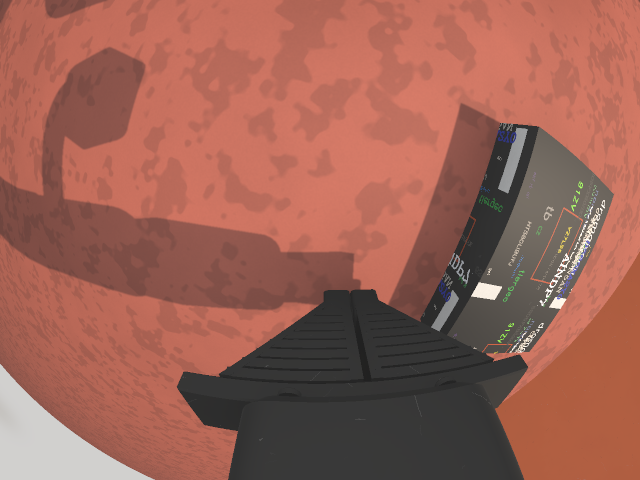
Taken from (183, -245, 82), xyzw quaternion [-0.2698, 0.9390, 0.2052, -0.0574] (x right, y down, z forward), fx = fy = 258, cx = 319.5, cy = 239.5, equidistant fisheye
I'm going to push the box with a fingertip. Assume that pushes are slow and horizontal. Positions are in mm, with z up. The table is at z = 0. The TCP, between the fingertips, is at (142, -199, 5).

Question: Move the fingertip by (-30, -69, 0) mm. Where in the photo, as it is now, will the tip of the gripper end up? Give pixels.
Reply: (515, 199)

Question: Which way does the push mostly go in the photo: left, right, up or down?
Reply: right

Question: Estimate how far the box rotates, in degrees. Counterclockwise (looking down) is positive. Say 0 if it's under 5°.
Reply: -21
